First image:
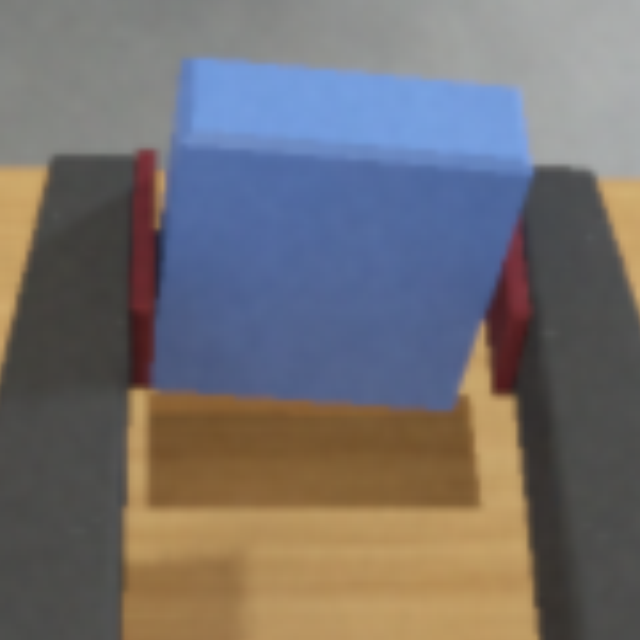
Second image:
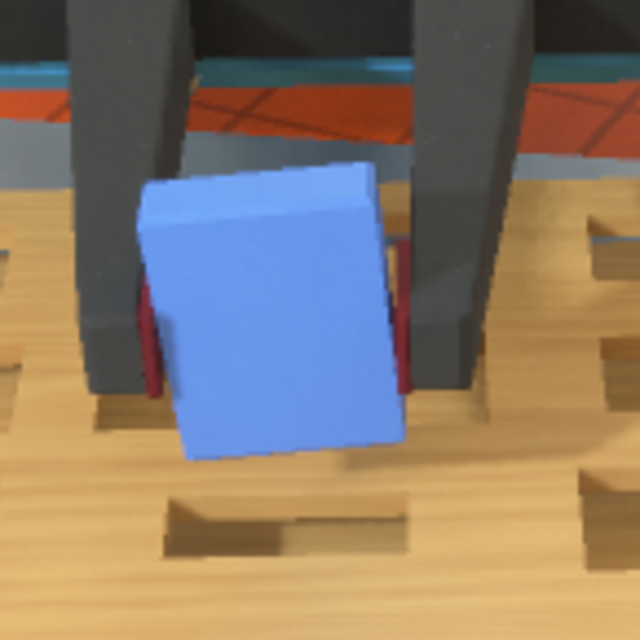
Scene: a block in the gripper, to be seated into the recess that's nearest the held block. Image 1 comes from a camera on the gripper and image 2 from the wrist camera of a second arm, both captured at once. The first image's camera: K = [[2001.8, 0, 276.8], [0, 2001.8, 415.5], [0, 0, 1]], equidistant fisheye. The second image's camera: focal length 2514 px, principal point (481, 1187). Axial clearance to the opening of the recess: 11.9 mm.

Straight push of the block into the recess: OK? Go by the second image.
Not yet. Swing the block's tail end 5 degrees right, pivoting on its bottom. Shift the block 2.0 mm left. Then guide it straight in.
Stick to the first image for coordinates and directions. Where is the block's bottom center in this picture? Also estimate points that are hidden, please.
(298, 363)
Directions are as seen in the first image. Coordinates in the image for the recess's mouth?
(312, 449)
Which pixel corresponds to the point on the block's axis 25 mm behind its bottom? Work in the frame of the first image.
(347, 149)
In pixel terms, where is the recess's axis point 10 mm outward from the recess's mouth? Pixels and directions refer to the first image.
(320, 378)
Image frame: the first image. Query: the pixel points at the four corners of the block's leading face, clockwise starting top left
(157, 319), (434, 339), (440, 408), (155, 388)
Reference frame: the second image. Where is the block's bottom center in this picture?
(297, 434)
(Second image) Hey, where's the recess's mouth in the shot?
(287, 524)
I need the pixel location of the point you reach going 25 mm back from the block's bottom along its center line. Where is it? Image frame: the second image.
(262, 227)
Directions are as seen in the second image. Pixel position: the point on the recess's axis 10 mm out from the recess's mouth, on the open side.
(281, 449)
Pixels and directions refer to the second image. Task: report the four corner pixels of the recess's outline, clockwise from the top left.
(168, 497), (408, 491), (409, 553), (162, 558)
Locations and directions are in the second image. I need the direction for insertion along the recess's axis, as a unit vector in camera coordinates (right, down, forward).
[0.01, 0.66, 0.75]
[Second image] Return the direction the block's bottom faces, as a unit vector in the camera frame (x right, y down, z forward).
[0.09, 0.65, 0.75]
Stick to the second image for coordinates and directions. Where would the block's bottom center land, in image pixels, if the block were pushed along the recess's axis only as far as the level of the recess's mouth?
(303, 524)
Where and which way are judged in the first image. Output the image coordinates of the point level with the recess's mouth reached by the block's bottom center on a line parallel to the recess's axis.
(289, 449)
